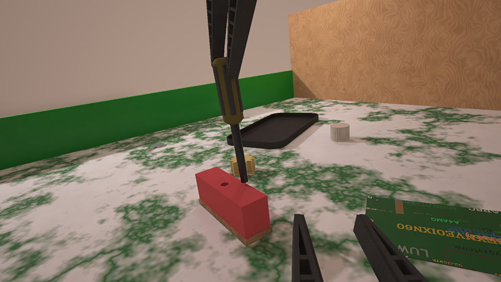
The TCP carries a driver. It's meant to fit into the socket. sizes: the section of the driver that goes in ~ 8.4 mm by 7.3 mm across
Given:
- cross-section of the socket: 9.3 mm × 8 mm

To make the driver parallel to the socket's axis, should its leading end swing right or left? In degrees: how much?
Left, 3°
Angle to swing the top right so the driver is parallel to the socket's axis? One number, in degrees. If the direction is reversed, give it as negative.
3
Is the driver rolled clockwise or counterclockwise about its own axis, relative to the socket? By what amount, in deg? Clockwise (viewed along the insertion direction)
Unclear from this view: probably between 15° clockwise and 43° counterclockwise. I'd look again from closer, or from another side.
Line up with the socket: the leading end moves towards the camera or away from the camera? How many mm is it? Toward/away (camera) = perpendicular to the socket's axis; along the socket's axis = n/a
Can't tell exactly from this view: probably between 1.0 mm towards and 10.0 mm away. A closer look or another angle would help.
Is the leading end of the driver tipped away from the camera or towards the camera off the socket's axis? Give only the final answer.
Away
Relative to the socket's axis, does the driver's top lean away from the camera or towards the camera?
Towards
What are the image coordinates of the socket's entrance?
(224, 184)
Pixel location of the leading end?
(244, 181)
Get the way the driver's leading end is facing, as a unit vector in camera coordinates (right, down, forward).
[0.14, 0.91, 0.39]
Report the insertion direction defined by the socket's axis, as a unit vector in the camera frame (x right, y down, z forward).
[0.11, 0.95, 0.30]
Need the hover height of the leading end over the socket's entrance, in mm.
2.5 mm
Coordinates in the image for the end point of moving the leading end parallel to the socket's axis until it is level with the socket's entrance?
(244, 183)
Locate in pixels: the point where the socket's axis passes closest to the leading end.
(224, 182)
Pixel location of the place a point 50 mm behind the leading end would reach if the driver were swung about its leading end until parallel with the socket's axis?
(238, 135)
